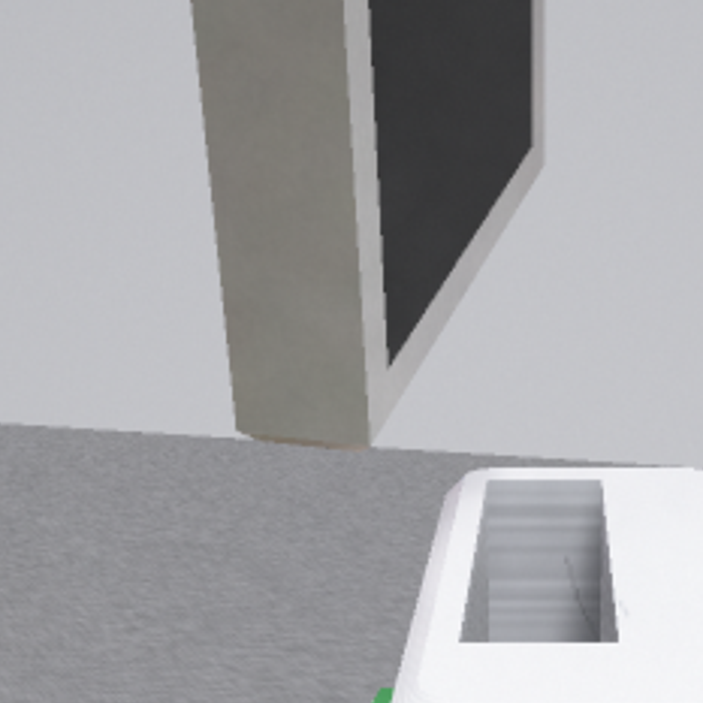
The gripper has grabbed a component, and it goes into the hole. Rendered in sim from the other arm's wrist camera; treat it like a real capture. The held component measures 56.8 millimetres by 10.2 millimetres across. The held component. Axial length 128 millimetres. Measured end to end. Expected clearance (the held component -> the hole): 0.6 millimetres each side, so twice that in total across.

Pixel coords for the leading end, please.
(411, 295)
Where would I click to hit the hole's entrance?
(542, 547)
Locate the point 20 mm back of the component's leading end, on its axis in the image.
(401, 56)
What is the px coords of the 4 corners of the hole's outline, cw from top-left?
(486, 480), (601, 480), (619, 642), (458, 642)
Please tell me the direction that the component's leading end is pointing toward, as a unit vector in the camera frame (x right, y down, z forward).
[0.00, 0.80, 0.59]
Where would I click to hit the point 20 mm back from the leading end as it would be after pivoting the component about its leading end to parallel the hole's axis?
(405, 44)
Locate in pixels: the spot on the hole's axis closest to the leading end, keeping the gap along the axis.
(541, 301)
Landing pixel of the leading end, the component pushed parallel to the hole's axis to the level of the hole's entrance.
(417, 535)
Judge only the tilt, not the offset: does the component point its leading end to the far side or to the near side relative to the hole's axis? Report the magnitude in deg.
far side, 18°
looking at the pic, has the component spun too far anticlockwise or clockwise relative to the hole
clockwise
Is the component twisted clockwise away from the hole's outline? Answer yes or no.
Yes
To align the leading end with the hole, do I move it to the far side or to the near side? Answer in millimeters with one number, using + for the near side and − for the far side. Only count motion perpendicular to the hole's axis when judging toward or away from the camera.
5.0
